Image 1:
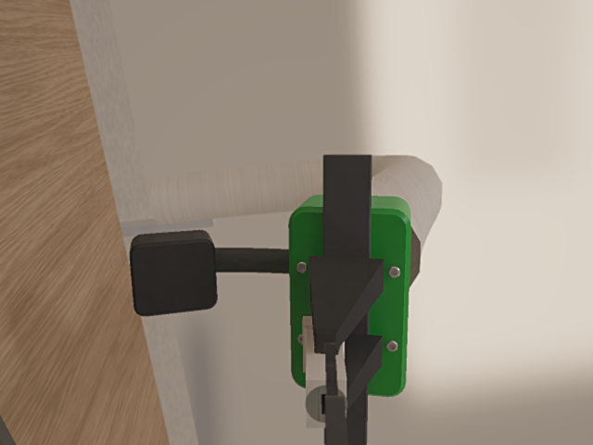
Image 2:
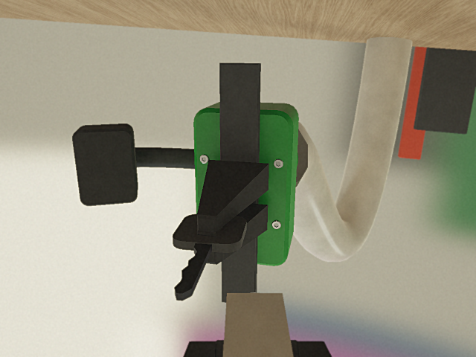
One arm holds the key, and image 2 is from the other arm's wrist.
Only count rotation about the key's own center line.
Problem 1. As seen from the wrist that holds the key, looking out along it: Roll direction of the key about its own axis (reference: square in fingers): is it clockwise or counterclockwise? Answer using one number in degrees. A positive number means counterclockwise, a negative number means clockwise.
0
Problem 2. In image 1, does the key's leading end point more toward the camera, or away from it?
Away
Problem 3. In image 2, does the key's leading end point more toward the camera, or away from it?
Toward
